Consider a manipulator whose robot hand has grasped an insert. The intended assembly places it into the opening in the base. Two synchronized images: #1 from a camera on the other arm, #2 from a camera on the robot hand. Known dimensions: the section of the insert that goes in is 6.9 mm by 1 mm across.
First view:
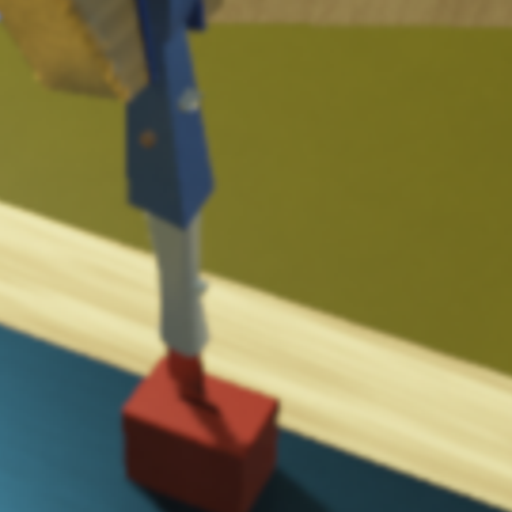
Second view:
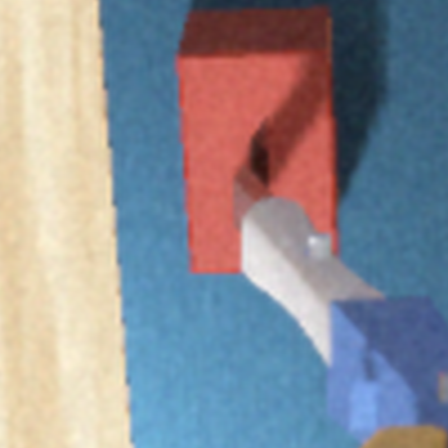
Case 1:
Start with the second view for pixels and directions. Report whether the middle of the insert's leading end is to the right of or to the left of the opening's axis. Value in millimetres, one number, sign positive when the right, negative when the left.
-1.6
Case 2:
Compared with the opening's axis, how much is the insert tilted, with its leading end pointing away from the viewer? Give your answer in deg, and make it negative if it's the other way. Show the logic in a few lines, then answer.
Leading end at (237,200)
50 mm back along its center line: (384,362)
If it were straight, that would be at (210,423)
The difference has a component of 69.8 px toward the viewer
At about 12.96 px/mm, that's 69.8 / 12.96 = 5.4 mm
Its rear end leans asin(5.4 / 50) = 6° that way, so its leading end points away from the viewer
Answer: 6
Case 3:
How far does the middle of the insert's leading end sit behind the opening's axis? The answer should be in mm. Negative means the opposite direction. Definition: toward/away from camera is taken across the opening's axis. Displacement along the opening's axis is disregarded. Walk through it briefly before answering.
The second view: leading end at (237,200), opening at (259,164)
The first view: leading end at (189,385), opening at (201,403)
Let g be the gap along the axis, d the offset away from the second view's camera, and s the offset to the right in the second view
s ≈ -1.6 mm
In the second view it looks 3.5 mm out along the axis: 0.3 g + 0.95 d + 0.01 s = 3.5
In the first view it looks 2.8 mm out along the axis: 0.68 g + 0.41 d - 0.6 s = 2.8
Solving: g = 0.6 mm, d = 3.5 mm
Answer: 3.5
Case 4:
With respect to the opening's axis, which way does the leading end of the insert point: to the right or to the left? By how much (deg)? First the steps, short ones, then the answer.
Leading end at (237,200)
50 mm back along its center line: (384,362)
If it were straight, that would be at (210,423)
The difference has a component of 165.8 px to the right
At about 14.09 px/mm, that's 165.8 / 14.09 = 11.8 mm
Its rear end leans asin(11.8 / 50) = 14° that way, so its leading end points to the left
Answer: left, 14 deg
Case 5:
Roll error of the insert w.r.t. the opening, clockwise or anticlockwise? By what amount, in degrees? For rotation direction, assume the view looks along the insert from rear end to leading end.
clockwise, 5 deg
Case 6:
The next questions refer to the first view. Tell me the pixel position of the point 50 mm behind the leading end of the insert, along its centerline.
(170,186)
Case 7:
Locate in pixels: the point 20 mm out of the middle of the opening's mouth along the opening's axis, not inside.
(202,308)
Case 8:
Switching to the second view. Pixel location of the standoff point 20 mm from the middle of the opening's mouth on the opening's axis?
(252,237)
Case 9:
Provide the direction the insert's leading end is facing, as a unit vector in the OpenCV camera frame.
[-0.29, -0.26, 0.92]
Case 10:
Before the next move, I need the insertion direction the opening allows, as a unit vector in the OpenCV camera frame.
[-0.05, -0.34, 0.94]
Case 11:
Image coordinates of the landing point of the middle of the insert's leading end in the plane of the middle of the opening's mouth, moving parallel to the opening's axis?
(237,198)
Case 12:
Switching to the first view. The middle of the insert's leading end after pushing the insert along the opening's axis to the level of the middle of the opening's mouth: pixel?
(189,388)
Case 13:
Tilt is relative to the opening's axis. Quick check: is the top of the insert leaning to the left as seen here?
Yes.
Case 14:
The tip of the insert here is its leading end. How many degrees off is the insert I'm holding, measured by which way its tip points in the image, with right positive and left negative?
3°
